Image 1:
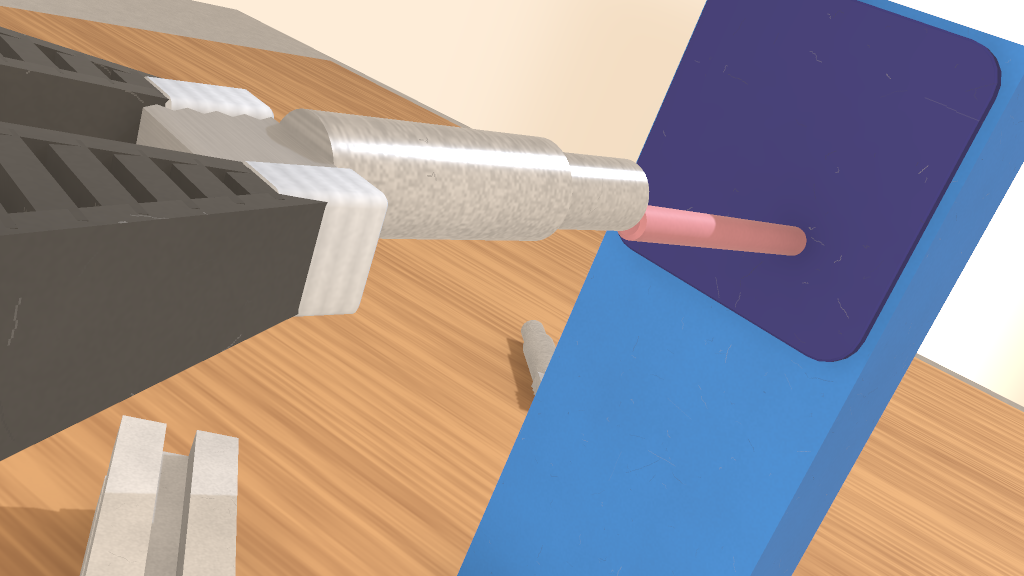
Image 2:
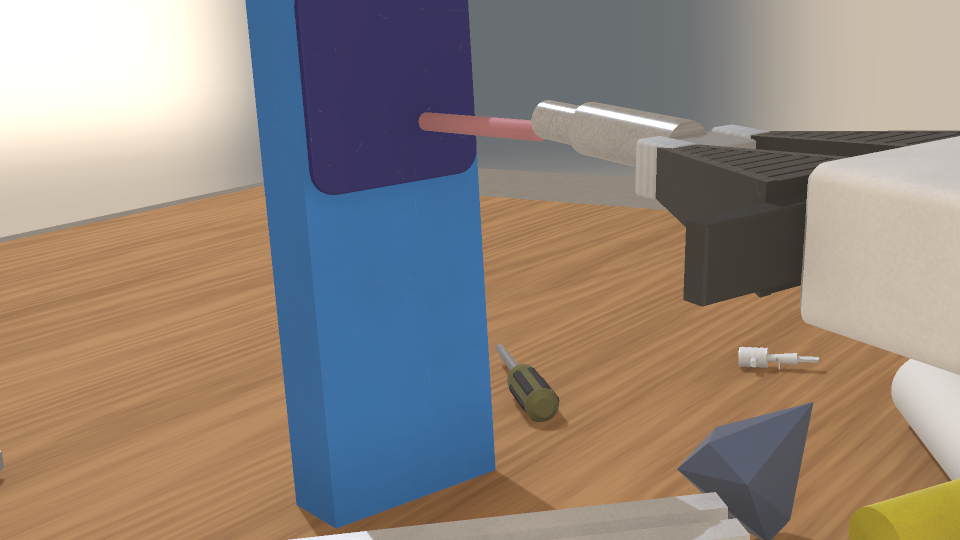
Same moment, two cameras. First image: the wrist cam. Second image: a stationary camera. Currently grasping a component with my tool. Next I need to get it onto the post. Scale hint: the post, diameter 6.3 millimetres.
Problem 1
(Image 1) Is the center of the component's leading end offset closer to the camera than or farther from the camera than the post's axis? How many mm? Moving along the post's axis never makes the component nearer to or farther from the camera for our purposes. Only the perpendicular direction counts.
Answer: 0.3 mm closer
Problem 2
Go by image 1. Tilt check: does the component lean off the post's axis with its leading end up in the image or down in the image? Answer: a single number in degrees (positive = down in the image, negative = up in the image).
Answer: -3
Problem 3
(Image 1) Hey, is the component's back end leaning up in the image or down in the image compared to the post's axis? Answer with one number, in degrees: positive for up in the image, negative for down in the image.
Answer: -3
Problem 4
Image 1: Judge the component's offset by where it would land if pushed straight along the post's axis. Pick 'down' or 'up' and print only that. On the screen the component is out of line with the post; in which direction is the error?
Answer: up
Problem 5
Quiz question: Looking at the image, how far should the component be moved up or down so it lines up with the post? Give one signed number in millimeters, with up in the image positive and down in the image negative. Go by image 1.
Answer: -4.2 mm
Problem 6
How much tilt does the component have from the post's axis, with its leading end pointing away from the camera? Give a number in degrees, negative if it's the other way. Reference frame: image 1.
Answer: -5
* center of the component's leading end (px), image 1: [621, 194]
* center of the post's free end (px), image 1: [628, 221]
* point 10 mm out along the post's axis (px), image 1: [592, 217]
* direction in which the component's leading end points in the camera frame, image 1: [0.72, -0.02, 0.69]
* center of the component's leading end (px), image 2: [546, 119]
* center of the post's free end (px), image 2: [542, 131]
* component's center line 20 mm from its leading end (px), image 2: [588, 128]
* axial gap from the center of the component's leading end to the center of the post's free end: 3.3 mm
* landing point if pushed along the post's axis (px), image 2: [539, 118]
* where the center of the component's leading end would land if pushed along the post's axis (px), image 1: [633, 196]
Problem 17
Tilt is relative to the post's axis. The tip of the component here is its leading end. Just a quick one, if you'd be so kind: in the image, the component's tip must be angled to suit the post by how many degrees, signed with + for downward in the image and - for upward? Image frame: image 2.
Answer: +5°
